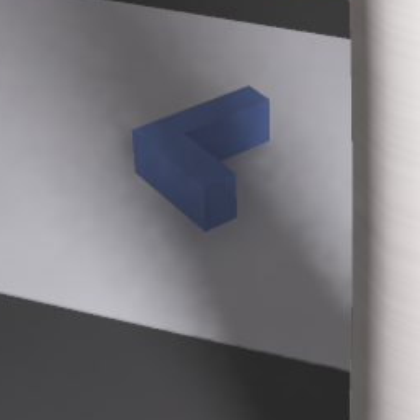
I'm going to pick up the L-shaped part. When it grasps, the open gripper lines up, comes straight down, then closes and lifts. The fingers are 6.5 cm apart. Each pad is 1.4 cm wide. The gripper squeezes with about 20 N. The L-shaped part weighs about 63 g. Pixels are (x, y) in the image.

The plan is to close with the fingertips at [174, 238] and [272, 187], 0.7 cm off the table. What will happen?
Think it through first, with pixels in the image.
Way in: clear.
The fingers overlap it by 2.1 cm from their tips.
Width at the pads: 1.9 cm
Once gripped, the pads press on it head-on.
Weight: about 63 g
Center of mass: [200, 152], 4.6 cm horizontally from the middle of where it's gripped
The pads can hold that.
Answer: It's held firmly, and lifts cleanly.
